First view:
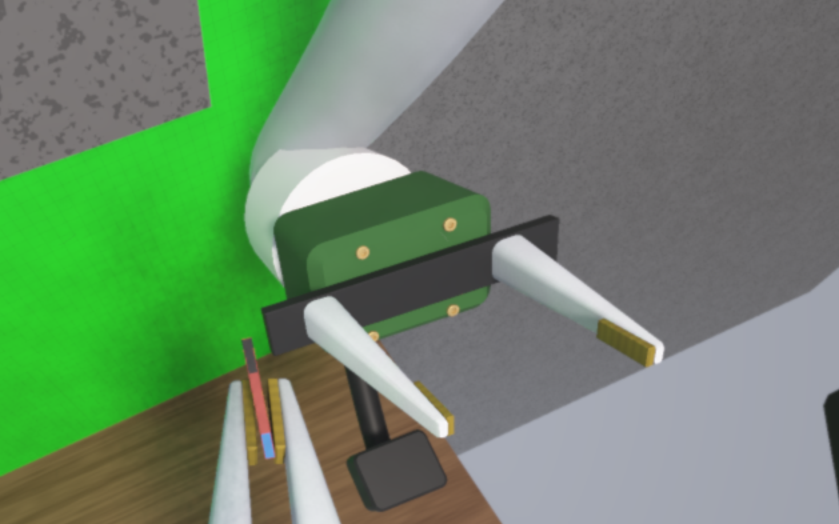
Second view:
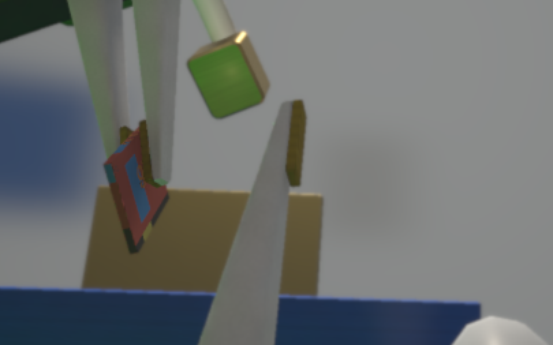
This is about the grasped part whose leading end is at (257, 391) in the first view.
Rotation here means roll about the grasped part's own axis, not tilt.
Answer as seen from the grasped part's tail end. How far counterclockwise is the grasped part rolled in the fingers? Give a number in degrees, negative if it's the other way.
8
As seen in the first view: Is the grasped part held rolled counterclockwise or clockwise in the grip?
Counterclockwise
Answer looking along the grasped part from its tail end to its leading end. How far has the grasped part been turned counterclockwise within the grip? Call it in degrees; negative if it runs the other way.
8
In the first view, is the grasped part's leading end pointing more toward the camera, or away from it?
Away
